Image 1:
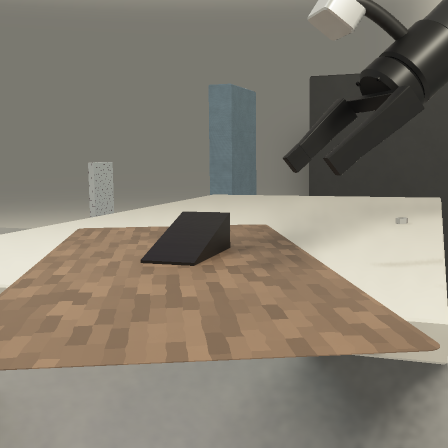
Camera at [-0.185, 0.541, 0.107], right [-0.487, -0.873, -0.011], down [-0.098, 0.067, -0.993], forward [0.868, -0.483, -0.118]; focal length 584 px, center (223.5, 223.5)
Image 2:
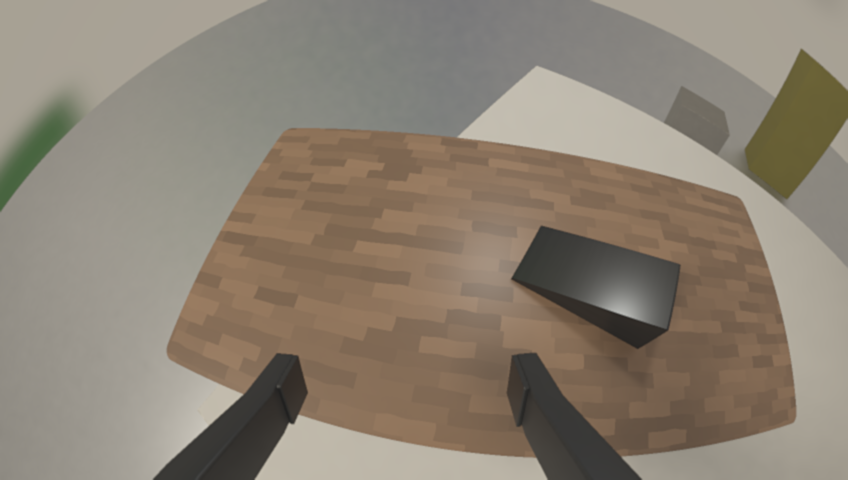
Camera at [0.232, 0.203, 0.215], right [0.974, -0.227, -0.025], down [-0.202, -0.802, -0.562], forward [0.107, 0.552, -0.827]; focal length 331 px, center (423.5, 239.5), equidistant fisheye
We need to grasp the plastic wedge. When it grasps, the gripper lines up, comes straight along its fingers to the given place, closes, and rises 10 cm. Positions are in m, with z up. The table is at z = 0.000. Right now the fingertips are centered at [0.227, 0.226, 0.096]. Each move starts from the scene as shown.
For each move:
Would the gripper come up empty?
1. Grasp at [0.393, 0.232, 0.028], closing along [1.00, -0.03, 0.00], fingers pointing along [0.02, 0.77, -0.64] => Yes
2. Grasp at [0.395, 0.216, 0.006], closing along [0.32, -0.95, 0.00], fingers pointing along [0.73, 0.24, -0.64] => Yes
